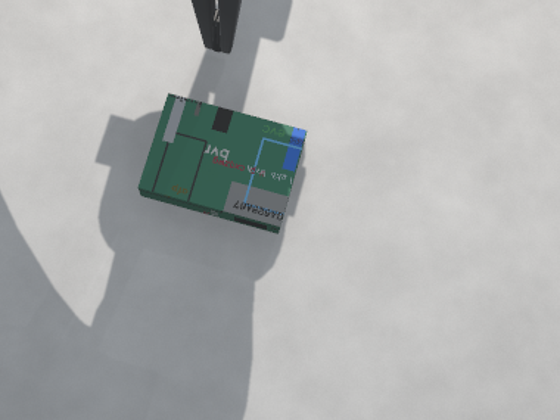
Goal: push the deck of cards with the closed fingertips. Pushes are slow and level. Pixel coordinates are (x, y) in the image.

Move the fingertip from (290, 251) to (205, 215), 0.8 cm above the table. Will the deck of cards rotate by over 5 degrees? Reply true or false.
false
